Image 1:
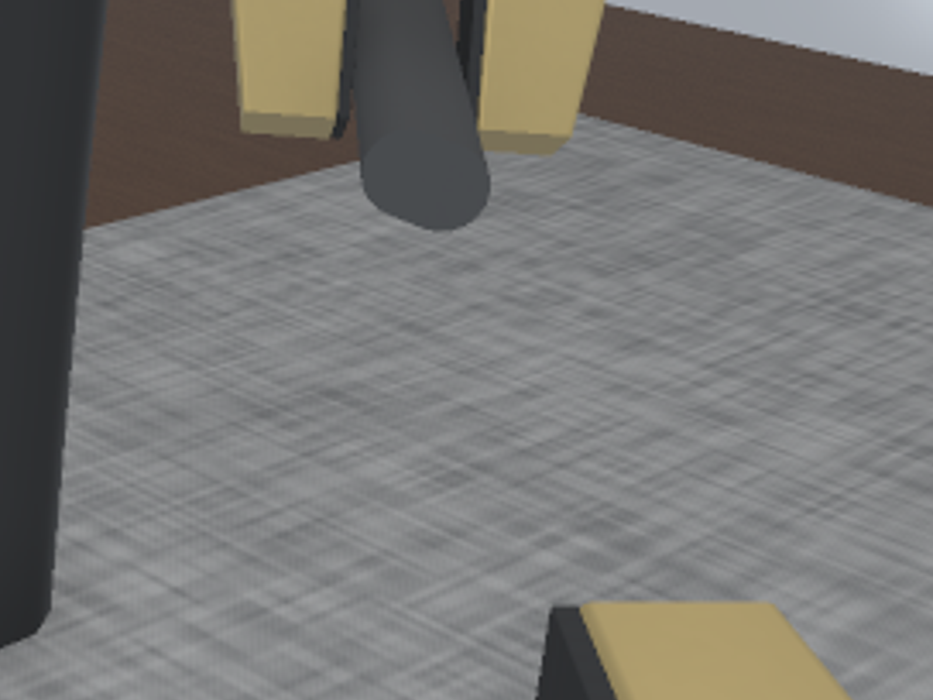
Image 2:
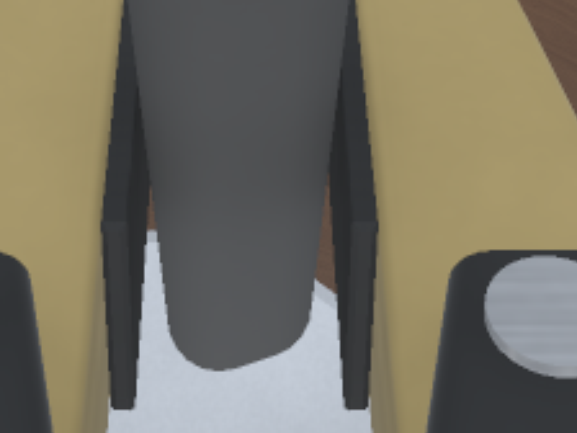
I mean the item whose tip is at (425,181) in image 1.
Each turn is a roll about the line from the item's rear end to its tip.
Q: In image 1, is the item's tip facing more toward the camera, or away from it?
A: toward

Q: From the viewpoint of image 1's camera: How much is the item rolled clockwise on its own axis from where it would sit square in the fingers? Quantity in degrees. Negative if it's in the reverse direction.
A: 17.6

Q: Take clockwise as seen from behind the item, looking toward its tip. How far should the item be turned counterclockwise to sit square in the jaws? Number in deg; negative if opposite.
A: -17.6

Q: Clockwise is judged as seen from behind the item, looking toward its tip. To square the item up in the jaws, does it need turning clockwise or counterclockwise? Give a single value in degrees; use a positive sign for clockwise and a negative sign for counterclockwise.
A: 17.6

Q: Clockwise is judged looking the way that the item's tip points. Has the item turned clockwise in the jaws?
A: no
